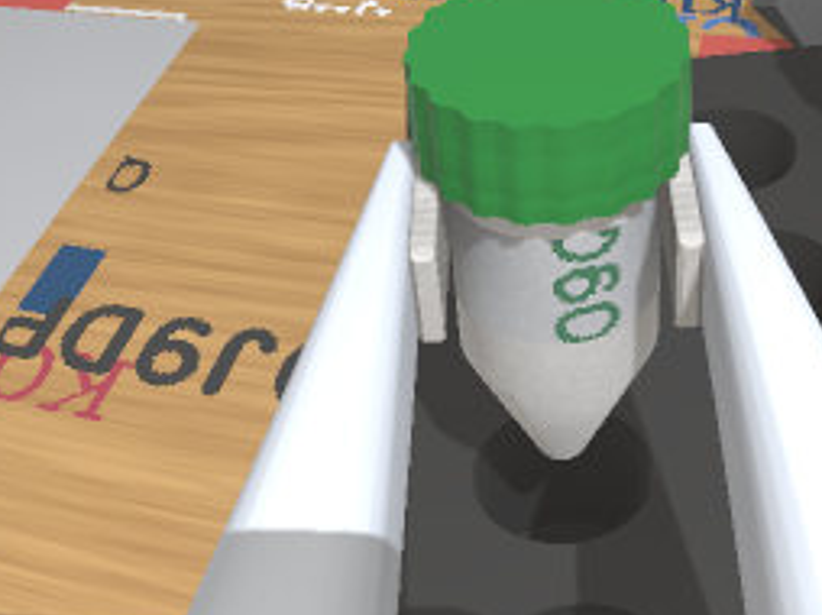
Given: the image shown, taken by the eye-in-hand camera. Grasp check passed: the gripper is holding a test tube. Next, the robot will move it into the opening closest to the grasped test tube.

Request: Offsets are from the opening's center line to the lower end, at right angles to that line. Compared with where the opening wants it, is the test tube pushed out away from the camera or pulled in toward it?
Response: Pulled in
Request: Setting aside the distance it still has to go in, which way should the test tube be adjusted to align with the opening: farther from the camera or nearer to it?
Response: Farther
